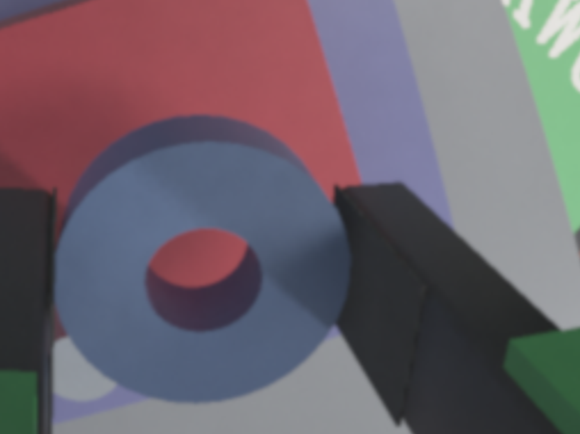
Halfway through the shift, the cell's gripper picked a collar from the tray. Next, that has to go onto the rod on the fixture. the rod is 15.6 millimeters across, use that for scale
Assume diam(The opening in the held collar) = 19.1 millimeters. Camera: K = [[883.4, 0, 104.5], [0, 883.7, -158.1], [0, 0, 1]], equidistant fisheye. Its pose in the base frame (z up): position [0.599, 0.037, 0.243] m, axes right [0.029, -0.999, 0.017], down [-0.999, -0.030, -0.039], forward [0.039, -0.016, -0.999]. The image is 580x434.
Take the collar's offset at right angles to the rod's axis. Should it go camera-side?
No.

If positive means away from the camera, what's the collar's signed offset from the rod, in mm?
-27 mm

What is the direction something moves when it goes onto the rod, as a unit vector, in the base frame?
[0.00, 0.00, -1.00]

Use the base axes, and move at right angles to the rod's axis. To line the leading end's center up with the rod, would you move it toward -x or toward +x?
-x

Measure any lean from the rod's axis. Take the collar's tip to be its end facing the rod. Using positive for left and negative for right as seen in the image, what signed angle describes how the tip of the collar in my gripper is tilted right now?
-2°

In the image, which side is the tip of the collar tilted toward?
Right

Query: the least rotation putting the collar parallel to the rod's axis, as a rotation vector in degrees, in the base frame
[2, -1, 0]

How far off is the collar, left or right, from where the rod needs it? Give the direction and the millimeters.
24 mm right

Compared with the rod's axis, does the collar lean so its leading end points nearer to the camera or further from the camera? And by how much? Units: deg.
Further, 2°

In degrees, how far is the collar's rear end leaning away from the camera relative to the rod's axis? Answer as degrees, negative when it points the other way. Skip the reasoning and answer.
-2

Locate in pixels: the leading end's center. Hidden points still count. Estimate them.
(194, 240)

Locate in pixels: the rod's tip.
(81, 368)

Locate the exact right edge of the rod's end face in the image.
(122, 364)

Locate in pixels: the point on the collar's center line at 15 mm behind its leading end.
(201, 273)

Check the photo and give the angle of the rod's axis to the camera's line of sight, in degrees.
32°

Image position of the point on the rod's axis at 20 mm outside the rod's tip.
(80, 426)

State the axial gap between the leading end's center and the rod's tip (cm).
0.2 cm

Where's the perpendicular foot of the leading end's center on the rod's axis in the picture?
(81, 374)

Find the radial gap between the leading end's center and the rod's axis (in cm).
3.5 cm
